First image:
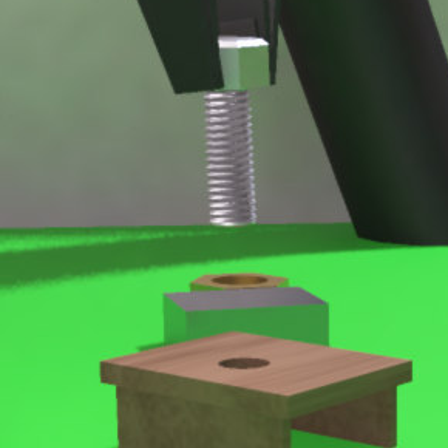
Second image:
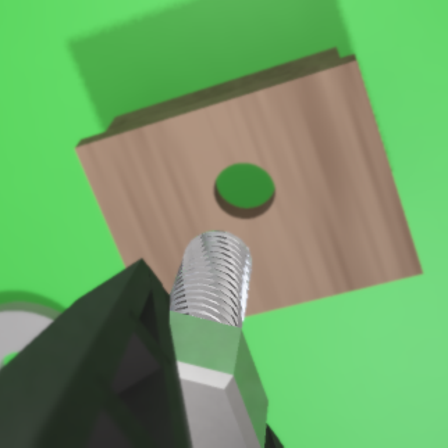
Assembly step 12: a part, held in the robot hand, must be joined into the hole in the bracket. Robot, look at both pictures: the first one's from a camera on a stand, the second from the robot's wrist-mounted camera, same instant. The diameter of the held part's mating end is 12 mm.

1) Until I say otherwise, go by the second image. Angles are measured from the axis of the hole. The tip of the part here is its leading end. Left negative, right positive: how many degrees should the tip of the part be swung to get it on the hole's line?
-2°
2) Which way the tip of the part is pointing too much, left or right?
It points too much to the right.
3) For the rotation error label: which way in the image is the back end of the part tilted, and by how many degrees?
Left, 2°
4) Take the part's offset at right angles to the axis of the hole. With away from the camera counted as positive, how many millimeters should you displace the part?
3.4 mm
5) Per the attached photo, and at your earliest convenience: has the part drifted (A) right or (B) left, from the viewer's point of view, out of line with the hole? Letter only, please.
B
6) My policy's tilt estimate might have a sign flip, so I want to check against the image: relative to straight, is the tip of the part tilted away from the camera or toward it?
The tip is tilted away from the camera.
